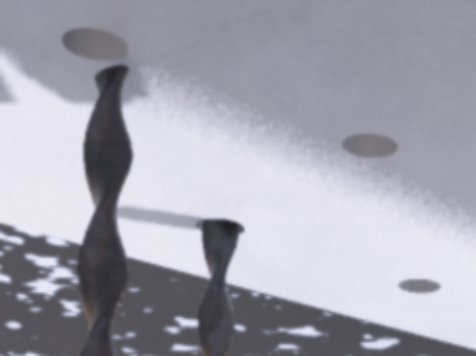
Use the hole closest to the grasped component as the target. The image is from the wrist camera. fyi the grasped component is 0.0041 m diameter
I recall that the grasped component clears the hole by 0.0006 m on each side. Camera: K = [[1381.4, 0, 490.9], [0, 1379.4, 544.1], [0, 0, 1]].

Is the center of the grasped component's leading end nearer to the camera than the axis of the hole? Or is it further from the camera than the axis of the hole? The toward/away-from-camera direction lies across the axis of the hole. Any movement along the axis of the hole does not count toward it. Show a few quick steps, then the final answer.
Leading end at [111, 73], hole at [95, 44]
Gap along the axis ≈ 1.7 mm
Pushed straight in, it lands at [112, 55]
Its miss has a component of 7.4 px further from the camera
Scale that way ≈ 5.76 px/mm
Offset = 7.4 / 5.76 = 1.3 mm
=> Further
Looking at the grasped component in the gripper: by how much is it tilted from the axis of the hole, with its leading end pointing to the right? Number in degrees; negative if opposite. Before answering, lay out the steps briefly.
Leading end at [111, 73]
20 mm back along its center line: [102, 299]
If it were straight, that would be at [97, 302]
The difference has a component of 4.1 px to the right
At about 12.78 px/mm, that's 4.1 / 12.78 = 0.3 mm
Its tail end leans asin(0.3 / 20) = 1° that way, so its leading end points to the left
=> -1
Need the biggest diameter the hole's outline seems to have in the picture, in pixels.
68 px
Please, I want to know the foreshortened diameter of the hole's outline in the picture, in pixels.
31 px
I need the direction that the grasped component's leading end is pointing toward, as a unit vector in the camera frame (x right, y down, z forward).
[-0.01, -0.98, 0.18]
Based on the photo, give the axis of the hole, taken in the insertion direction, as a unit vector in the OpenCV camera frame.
[0.01, -0.99, 0.15]
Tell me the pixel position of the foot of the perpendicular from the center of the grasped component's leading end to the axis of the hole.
[94, 63]
